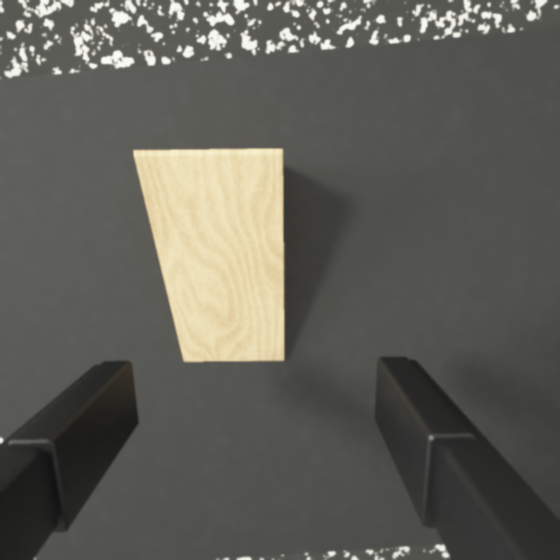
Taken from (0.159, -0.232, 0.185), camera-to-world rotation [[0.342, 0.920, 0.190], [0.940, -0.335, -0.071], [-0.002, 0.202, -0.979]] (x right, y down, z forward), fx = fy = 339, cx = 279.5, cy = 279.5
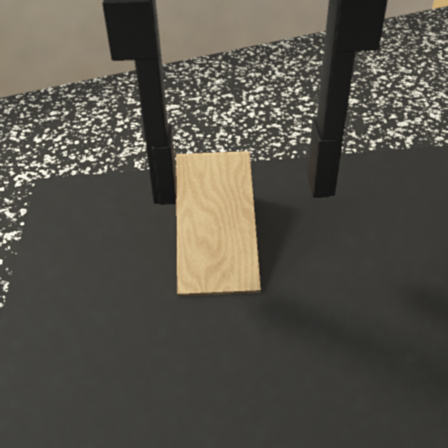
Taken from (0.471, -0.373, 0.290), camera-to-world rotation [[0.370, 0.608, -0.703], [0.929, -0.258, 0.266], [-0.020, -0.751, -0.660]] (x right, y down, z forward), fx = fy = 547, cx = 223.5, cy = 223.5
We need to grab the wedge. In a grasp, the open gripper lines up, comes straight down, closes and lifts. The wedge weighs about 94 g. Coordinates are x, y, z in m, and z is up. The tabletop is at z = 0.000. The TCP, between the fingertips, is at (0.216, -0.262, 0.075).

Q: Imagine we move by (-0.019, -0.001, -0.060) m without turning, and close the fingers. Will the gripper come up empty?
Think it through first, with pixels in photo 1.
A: Open fingertips: (167, 302) and (331, 299)
Their height above the table: 0.015 m
Way in: clear.
The fingers overlap it by 0.008 m from their tips.
Width at the pads: 0.059 m
Once gripped, the pads press on it about 10° from head-on.
Weight: about 94 g
Center of mass: (225, 241), 0.029 m horizontally from the middle of where it's gripped
The pads can hold that.
Answer: No
